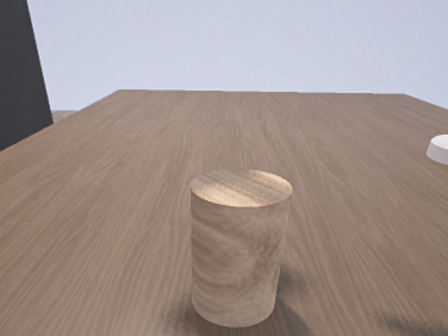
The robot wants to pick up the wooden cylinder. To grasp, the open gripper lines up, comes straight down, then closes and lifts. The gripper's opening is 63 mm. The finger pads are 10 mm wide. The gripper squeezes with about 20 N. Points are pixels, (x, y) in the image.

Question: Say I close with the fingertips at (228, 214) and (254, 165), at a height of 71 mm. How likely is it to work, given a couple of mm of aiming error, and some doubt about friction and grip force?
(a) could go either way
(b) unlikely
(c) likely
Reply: a
